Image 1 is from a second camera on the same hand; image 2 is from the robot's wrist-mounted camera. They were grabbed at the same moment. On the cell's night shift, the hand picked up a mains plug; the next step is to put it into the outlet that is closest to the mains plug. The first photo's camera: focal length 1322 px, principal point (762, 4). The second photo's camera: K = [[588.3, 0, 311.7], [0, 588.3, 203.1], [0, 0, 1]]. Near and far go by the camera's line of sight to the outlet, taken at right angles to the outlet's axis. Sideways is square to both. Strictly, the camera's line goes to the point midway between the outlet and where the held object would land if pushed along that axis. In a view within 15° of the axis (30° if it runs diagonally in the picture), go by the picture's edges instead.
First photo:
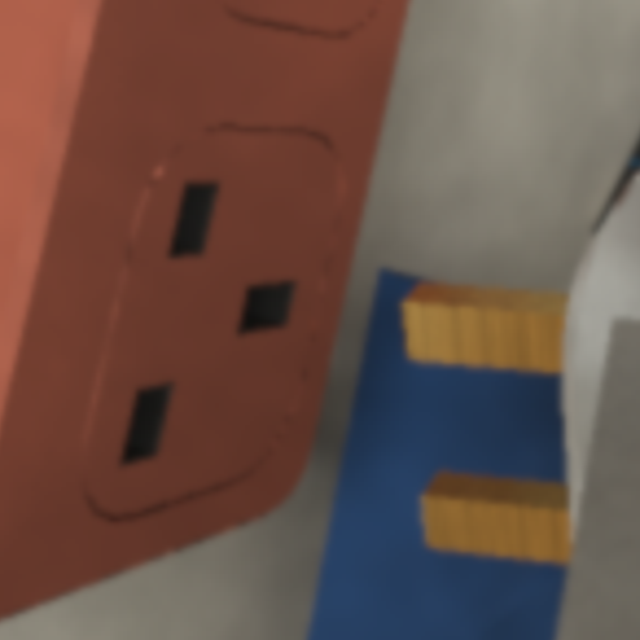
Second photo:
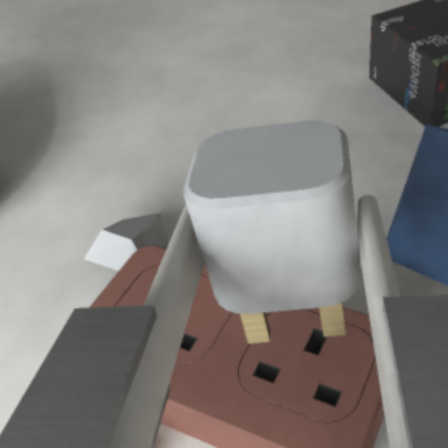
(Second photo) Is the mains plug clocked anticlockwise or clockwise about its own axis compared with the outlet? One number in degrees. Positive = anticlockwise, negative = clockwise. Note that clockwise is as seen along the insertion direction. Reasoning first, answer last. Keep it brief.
Across its tip, its midline runs from (251, 315) to (343, 306)
Matched to the outlet, that would run from (256, 301) to (340, 321)
So it's rolled about 24° anticlockwise
So: 24

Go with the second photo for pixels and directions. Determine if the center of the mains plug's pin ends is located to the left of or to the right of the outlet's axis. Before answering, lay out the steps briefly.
Tip at (297, 310), outlet at (307, 359)
Gap along the axis ≈ 30.1 mm
Pushed straight in, it lands at (302, 361)
Its miss has a component of 5.9 px to the left
Scale that way ≈ 2.94 px/mm
Offset = 5.9 / 2.94 = 2.0 mm
So: Left

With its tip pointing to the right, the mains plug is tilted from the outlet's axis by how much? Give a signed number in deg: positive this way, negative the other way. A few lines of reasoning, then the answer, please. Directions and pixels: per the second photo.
Tip at (297, 310)
50 mm back along its center line: (270, 174)
If it were straight, that would be at (286, 192)
The difference has a component of 15.1 px to the left
At about 4.02 px/mm, that's 15.1 / 4.02 = 3.8 mm
Its rear end leans asin(3.8 / 50) = 4° that way, so its tip points to the right
So: 4

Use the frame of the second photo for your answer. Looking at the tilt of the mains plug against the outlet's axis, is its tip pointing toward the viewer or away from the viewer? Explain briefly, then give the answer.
If it were straight, the mains plug would be seen about 35° from end-on
It's seen about 44° from end-on
Its rear end leans 44 - 35 = 9° away from the viewer, so its tip points toward the viewer
So: Toward
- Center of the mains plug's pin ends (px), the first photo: (456, 364)
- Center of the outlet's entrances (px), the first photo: (227, 312)
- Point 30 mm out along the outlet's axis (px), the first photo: (459, 376)
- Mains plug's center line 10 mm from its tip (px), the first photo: (545, 372)
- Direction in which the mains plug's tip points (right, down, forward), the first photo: [-0.99, -0.04, 0.16]
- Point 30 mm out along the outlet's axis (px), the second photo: (303, 308)
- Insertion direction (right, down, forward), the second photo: [0.03, 0.71, 0.71]
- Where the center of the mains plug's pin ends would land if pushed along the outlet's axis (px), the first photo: (221, 301)

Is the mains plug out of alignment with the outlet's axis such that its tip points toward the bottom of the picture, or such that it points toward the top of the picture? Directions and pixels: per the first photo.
Down

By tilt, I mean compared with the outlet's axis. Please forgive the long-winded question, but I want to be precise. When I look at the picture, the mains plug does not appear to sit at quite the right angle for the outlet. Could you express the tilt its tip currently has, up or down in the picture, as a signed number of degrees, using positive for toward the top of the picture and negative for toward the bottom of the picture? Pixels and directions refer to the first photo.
-9°

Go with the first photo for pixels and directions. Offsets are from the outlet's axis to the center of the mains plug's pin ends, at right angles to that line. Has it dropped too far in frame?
No

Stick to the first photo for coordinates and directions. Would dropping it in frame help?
Yes
